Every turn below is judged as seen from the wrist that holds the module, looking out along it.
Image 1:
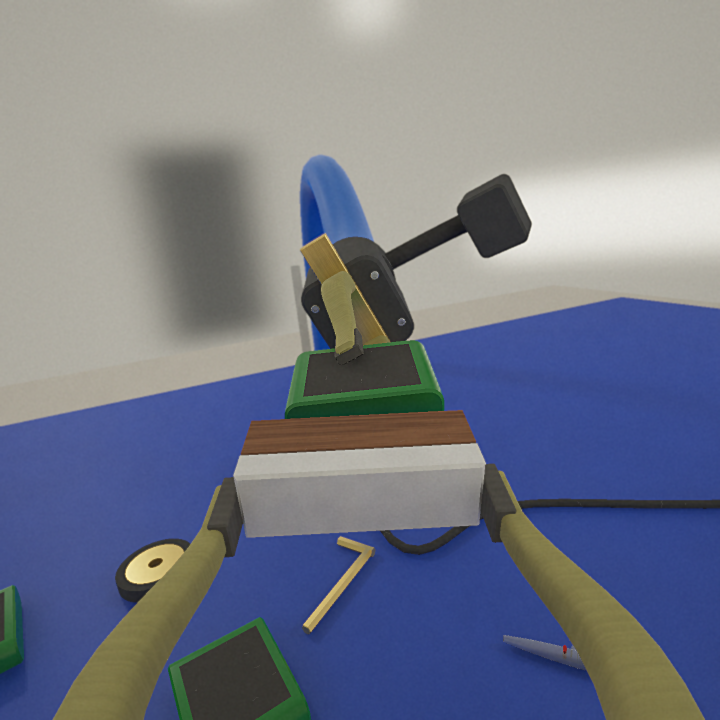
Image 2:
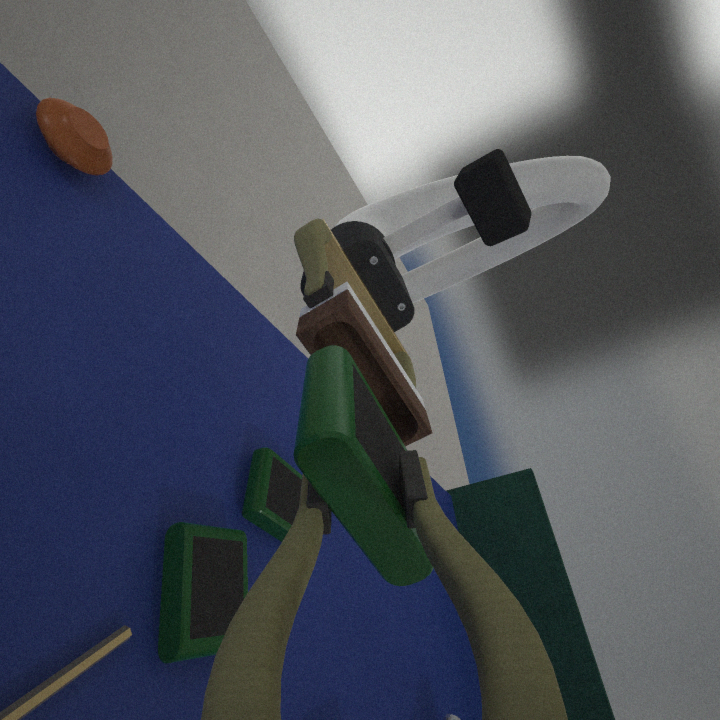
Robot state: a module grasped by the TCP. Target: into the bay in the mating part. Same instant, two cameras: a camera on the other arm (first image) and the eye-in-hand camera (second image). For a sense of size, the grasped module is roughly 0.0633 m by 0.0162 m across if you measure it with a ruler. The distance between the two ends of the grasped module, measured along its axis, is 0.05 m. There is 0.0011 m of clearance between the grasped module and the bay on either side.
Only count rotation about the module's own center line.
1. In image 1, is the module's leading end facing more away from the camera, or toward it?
toward
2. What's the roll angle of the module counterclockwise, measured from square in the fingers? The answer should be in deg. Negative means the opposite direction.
24
